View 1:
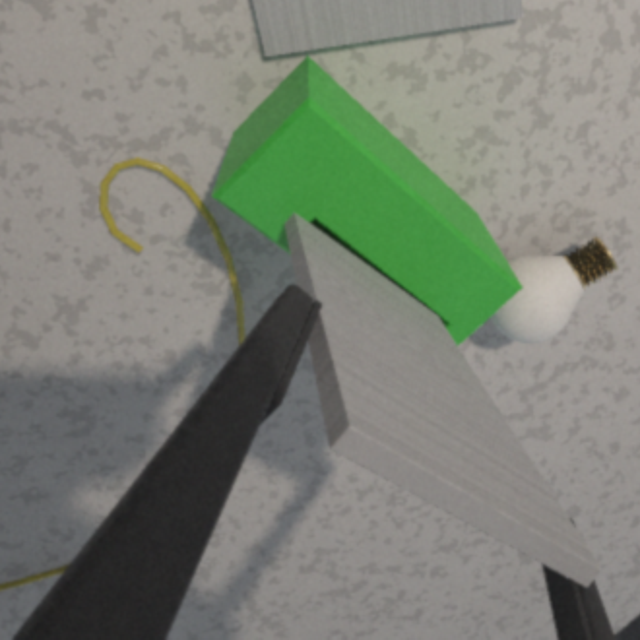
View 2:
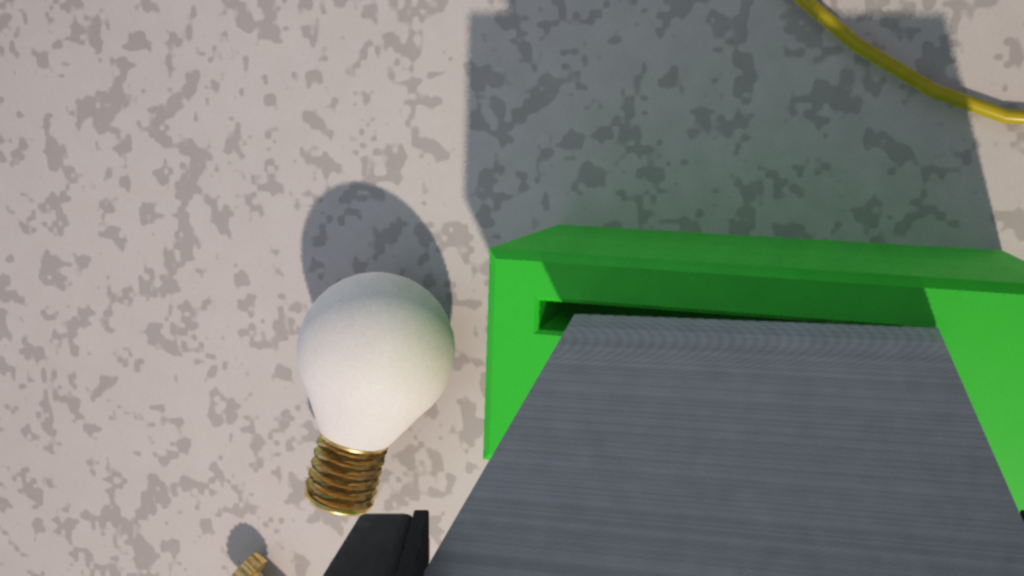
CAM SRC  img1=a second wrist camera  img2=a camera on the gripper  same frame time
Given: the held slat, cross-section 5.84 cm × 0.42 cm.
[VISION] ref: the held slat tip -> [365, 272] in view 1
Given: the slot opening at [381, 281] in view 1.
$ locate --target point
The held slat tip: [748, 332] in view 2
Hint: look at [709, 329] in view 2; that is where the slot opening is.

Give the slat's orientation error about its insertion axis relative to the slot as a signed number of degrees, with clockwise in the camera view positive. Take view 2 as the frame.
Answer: -2°
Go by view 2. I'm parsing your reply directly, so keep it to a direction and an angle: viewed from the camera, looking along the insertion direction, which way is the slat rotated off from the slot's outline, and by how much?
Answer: counterclockwise 2°
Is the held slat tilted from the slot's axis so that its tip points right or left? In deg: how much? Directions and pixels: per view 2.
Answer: left, 1 degree
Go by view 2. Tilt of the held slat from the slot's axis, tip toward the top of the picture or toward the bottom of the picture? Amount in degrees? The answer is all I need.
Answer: up, 9 degrees
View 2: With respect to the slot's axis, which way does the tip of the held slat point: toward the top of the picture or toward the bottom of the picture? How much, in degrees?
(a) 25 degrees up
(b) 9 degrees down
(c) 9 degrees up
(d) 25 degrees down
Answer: c
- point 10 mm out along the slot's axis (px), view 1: [385, 300]
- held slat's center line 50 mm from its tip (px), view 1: [409, 363]
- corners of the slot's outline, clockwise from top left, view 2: [538, 300], [898, 329], [895, 361], [537, 330]
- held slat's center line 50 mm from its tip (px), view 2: [736, 472]
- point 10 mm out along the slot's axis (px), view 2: [704, 340]
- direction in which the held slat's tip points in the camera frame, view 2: [0.25, -0.30, 0.92]
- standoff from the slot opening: 0.9 mm
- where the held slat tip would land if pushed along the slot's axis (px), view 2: [748, 331]
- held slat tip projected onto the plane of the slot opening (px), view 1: [365, 270]
